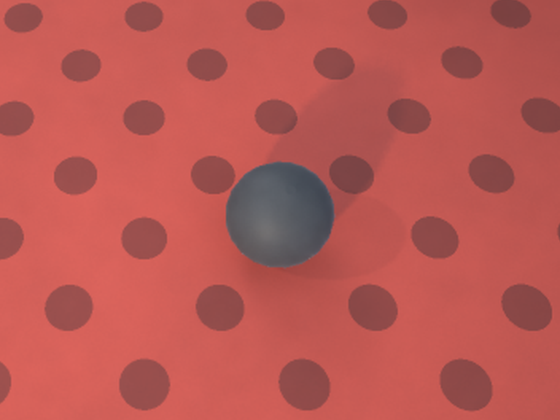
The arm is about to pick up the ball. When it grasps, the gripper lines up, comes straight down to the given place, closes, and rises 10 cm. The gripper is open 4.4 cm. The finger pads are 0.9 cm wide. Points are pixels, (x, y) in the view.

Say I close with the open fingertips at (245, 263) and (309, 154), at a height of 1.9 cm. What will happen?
It's held firmly, and lifts cleanly.
